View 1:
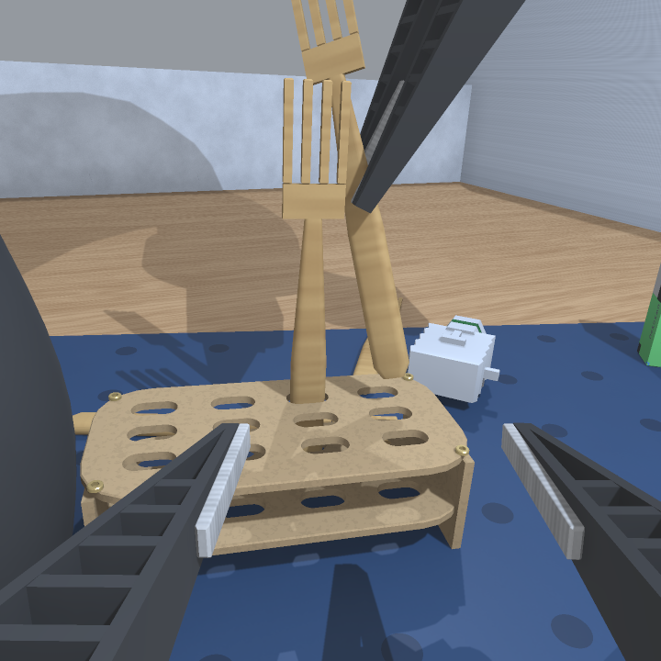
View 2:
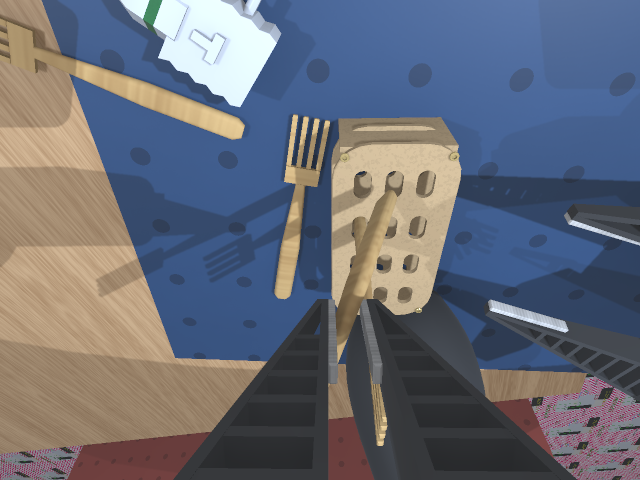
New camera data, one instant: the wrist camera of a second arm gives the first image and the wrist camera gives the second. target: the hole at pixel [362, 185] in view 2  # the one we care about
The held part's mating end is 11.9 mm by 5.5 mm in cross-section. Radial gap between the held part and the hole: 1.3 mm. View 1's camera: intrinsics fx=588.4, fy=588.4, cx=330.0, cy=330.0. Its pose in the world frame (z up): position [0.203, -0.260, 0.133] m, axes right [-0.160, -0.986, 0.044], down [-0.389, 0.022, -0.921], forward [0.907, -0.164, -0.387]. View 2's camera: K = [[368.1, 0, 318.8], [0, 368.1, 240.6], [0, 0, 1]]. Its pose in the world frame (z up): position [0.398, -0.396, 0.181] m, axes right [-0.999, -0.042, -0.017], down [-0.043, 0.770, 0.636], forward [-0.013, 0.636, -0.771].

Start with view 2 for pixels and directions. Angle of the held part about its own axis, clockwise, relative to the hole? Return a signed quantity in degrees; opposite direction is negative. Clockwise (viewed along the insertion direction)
31

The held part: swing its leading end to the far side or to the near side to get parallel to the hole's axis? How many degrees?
Far side, 5°

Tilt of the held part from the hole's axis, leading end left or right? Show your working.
Leading end at (388,195)
50 mm back along its center line: (355,287)
If it were straight, that would be at (407,278)
The difference has a component of 53.8 px left
At about 2.99 px/mm, that's 53.8 / 2.99 = 18.0 mm
Its tail end leans asin(18.0 / 50) = 21° that way, so its leading end points right
Answer: Right

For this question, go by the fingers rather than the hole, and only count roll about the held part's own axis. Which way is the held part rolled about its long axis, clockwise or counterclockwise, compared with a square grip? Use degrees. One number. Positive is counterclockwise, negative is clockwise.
-30
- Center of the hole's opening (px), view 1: (377,392)
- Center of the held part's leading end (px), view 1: (393,377)
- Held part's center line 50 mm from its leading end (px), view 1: (364,224)
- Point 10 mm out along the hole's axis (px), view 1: (379,366)
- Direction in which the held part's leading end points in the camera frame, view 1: [0.20, 0.98, 0.10]
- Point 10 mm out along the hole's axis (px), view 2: (364,197)
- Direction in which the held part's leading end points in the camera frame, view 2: [0.34, -0.72, 0.60]
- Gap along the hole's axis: 11.0 mm
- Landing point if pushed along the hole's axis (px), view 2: (385,182)
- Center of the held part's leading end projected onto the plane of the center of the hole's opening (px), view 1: (390,406)

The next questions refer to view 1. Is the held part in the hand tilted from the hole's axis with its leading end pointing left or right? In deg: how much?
Right, 16°
